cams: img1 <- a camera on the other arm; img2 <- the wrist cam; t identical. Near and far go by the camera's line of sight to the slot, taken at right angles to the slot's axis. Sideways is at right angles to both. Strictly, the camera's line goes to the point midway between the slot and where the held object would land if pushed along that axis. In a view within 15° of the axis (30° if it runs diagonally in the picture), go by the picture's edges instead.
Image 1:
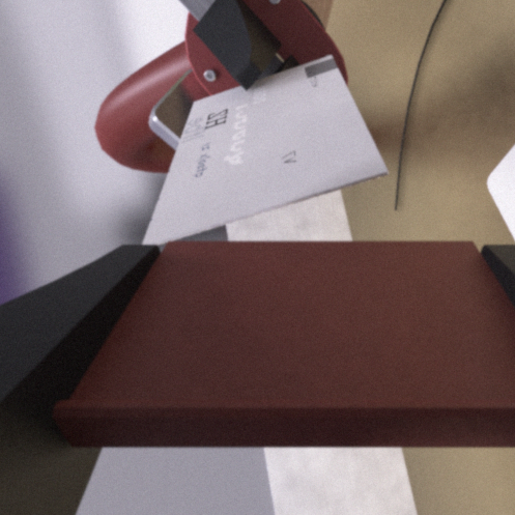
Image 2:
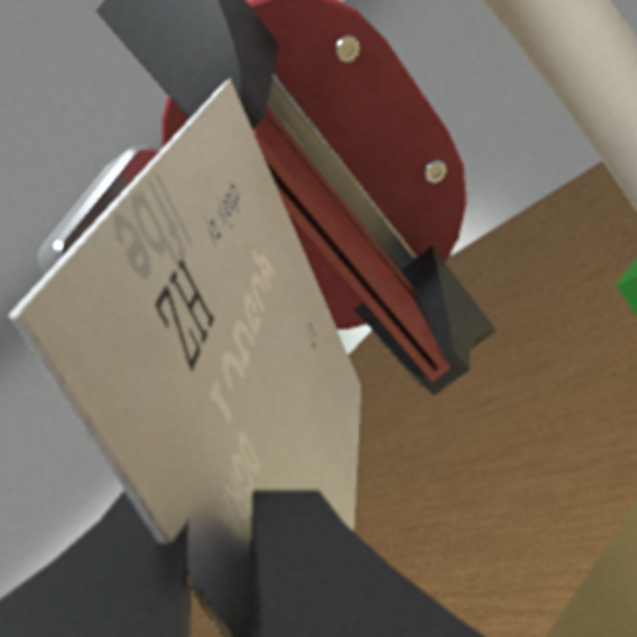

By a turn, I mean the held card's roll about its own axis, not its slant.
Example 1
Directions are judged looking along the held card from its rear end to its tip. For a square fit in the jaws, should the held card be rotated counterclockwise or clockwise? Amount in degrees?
clockwise, 27.5 degrees
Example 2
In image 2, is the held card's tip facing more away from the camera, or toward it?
away
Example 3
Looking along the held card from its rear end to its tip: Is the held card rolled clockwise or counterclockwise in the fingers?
counterclockwise
